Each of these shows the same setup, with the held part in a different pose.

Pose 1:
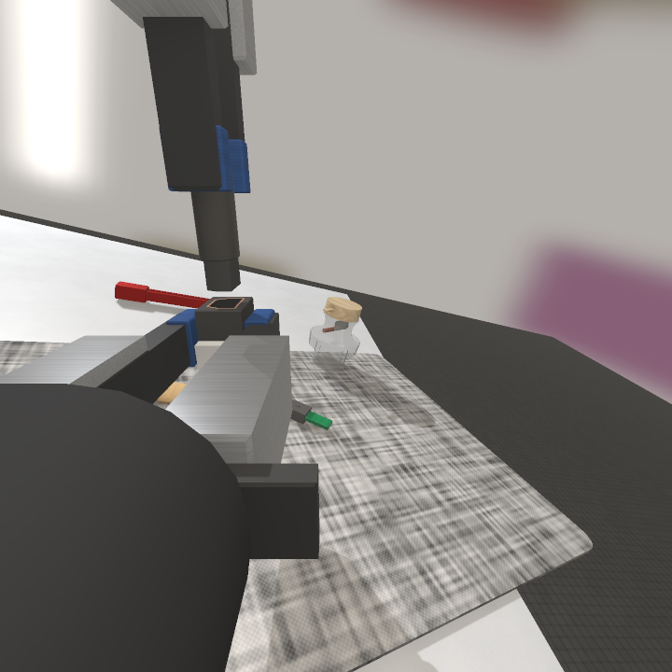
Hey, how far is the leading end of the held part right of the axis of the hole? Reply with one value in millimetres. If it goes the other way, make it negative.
0
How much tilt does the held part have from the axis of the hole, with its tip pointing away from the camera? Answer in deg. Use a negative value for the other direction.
0
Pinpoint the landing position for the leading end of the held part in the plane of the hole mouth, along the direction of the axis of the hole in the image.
(225, 303)
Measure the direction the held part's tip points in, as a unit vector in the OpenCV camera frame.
[0.00, 0.94, 0.35]
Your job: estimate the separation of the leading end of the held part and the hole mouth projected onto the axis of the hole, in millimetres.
7 mm

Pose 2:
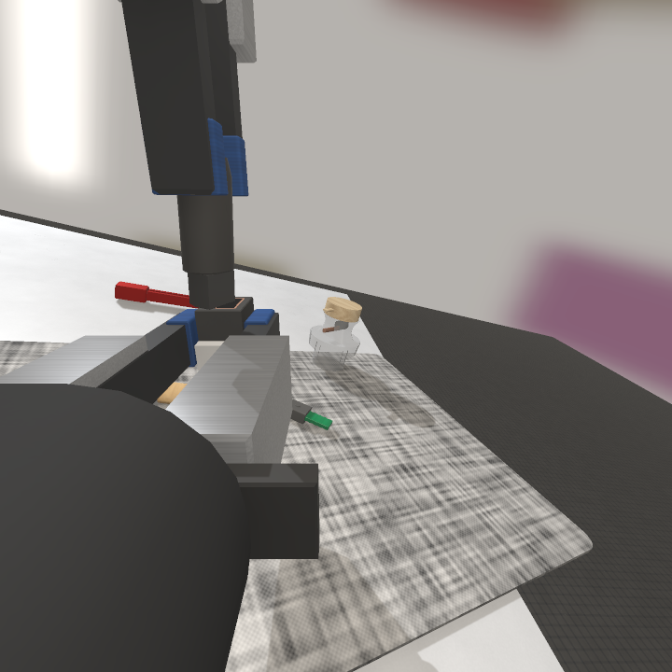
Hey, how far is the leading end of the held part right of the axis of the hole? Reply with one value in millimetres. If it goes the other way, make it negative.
-6
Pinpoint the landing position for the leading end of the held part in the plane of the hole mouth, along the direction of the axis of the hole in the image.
(212, 317)
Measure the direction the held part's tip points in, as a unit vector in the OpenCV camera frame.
[-0.07, 0.94, 0.33]
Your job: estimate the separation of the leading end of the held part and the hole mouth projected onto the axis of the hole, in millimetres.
6 mm

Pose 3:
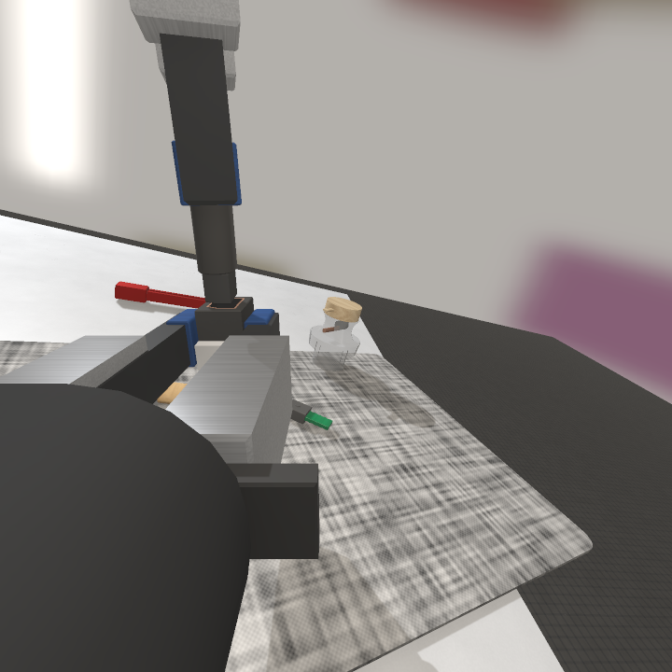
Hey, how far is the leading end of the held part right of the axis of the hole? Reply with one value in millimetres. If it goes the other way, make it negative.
-2
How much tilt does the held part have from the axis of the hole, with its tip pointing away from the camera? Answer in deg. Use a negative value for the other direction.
2
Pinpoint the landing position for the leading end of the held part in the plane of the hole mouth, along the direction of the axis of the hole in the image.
(221, 303)
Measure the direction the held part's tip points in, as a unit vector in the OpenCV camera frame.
[-0.02, 0.93, 0.38]
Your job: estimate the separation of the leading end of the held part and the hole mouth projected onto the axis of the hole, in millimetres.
2 mm
